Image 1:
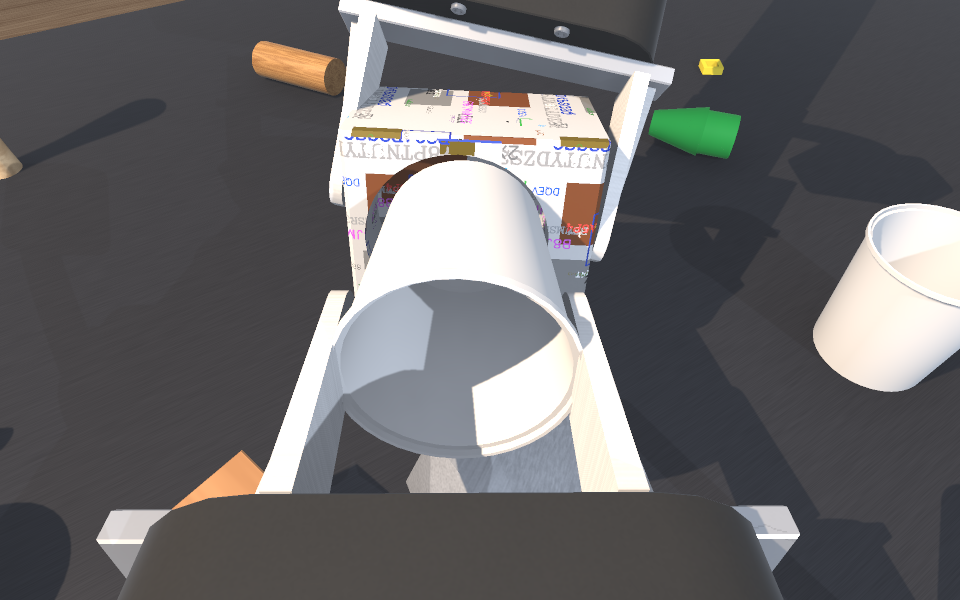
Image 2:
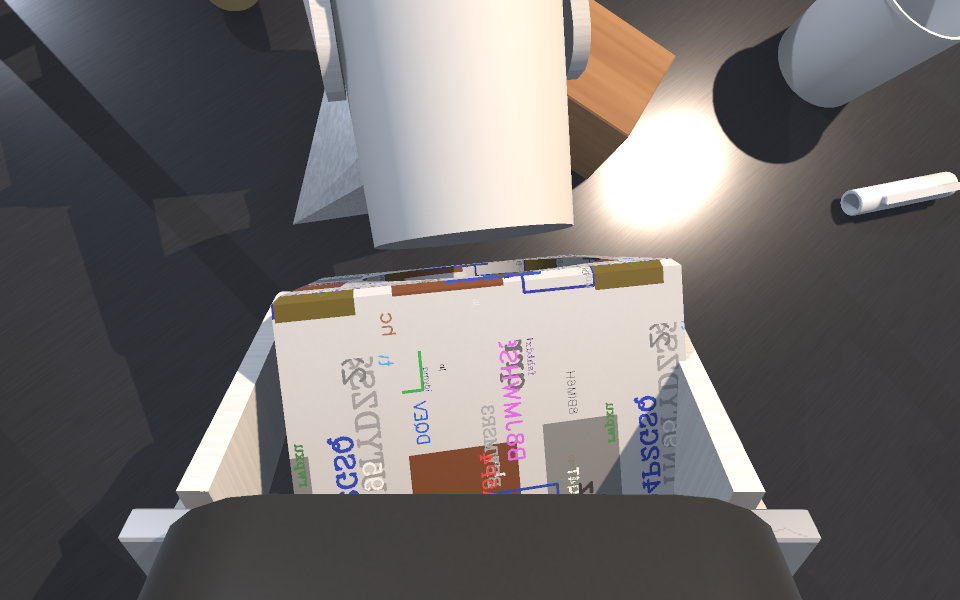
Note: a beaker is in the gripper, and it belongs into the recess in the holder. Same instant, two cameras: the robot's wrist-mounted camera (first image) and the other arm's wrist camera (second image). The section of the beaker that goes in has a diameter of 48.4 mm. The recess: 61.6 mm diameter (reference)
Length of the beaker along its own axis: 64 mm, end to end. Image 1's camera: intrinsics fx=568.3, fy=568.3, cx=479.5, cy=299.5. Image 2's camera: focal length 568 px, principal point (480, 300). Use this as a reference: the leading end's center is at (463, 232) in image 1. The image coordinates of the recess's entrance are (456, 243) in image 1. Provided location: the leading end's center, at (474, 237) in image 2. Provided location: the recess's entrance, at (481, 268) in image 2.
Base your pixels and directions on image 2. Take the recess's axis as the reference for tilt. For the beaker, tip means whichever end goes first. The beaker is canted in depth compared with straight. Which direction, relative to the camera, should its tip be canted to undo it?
Away from the camera
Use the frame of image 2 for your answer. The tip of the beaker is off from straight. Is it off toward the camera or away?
toward
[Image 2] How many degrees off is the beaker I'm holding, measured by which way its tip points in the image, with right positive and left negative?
2°
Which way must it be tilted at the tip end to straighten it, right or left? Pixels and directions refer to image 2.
left
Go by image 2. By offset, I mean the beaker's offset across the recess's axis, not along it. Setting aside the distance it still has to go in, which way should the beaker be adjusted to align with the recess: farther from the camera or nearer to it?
Farther
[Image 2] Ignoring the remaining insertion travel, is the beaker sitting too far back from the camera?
No.
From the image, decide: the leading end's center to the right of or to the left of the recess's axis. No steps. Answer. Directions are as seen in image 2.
left
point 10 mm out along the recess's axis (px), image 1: (455, 258)
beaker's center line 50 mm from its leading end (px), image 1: (458, 337)
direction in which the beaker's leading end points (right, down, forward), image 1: [0.00, -0.61, 0.79]
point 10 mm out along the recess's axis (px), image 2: (477, 229)
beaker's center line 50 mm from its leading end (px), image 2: (450, 30)
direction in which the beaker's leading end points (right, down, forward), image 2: [0.11, 0.99, 0.05]
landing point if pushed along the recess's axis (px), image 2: (477, 270)
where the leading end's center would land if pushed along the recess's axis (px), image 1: (464, 220)
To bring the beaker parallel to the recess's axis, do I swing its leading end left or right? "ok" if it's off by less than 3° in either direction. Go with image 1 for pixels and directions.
ok
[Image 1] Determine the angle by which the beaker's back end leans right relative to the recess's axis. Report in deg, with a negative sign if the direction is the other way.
1
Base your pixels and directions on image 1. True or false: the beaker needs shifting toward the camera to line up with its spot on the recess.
False
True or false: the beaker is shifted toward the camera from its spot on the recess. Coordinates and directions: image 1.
True
